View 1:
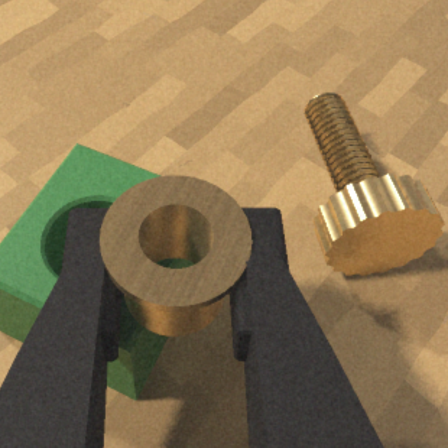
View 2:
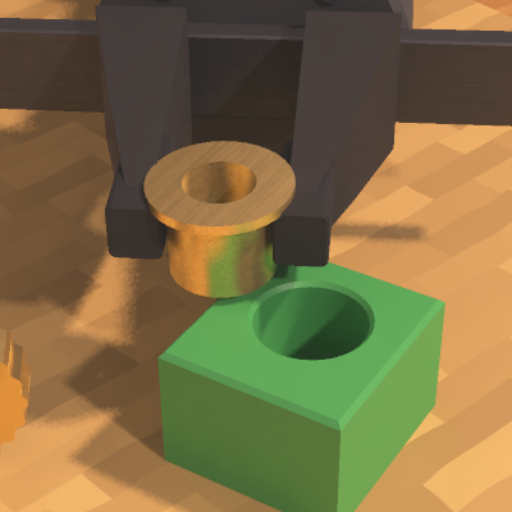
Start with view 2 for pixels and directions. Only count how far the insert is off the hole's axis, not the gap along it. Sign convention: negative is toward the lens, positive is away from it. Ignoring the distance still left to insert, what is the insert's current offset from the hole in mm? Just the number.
14.0

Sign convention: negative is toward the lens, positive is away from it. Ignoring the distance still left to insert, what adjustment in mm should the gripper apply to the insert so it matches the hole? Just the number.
-14.0

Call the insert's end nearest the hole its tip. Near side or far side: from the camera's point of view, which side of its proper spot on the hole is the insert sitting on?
Far side

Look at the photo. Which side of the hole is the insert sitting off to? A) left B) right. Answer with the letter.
A

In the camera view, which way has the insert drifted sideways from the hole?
To the left
